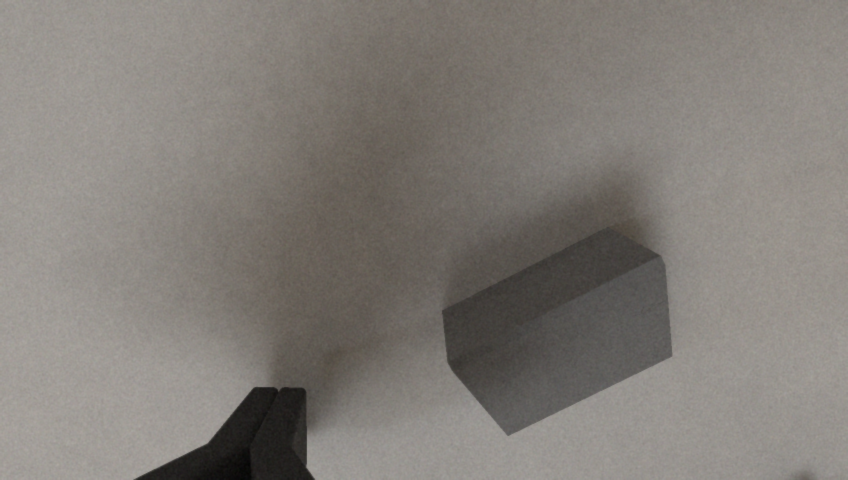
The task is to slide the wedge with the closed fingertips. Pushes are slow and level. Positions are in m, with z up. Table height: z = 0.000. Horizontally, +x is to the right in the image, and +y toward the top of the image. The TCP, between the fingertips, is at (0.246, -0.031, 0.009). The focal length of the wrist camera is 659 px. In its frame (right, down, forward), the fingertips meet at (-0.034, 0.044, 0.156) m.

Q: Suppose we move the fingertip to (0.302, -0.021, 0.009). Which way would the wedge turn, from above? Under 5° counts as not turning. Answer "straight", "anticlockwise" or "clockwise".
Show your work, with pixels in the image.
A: The push goes from (279, 427) to (518, 386).
In the image, it goes mostly right.
The center of mass is at (557, 329). Projected to the push's height, it's at (554, 325).
The push's line passes below the center of mass.
Pushing right, below the center of mass, turns it counterclockwise.
Answer: anticlockwise

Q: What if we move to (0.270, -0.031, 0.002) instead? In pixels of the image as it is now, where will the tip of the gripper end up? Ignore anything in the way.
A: (383, 413)
